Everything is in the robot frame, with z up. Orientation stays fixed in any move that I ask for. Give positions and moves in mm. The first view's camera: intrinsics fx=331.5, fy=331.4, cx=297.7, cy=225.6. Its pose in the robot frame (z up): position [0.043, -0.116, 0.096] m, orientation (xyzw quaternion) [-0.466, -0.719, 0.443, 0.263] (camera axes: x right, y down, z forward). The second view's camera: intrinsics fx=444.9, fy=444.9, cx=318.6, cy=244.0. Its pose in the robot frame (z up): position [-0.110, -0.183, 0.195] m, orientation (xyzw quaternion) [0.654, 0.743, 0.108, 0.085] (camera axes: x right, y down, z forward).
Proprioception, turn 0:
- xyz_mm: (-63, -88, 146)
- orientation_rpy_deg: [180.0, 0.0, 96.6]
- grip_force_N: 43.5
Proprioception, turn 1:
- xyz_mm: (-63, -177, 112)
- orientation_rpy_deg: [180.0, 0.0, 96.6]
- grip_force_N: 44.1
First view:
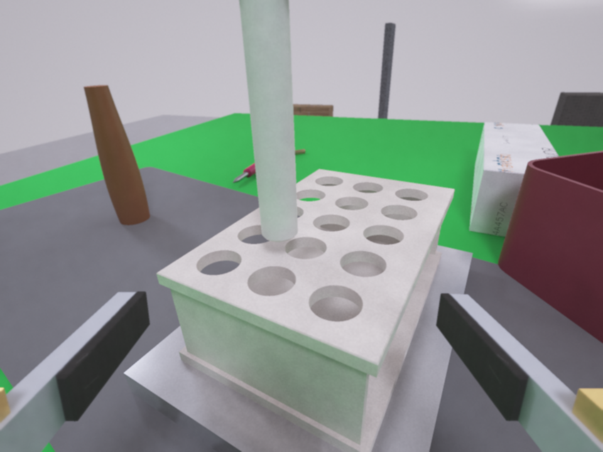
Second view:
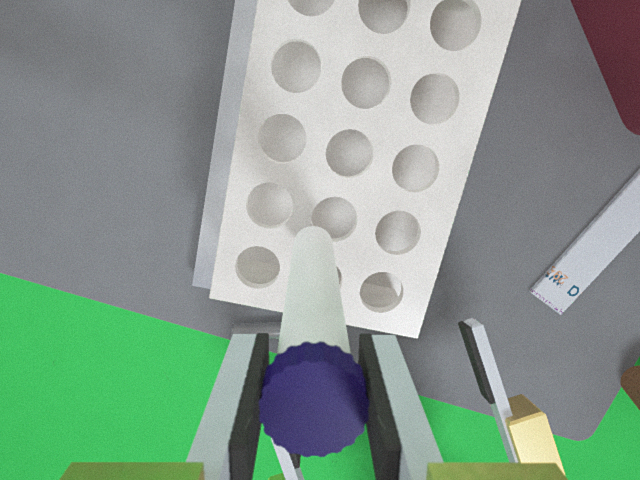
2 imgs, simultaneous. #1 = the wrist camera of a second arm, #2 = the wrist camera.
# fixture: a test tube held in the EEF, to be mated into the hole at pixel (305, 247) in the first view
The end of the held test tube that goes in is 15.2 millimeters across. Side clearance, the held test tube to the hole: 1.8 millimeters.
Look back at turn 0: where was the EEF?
(-63, -88, 146)

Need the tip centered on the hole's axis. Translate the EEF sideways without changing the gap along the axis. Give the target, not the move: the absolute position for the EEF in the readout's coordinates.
(-72, -169, 112)
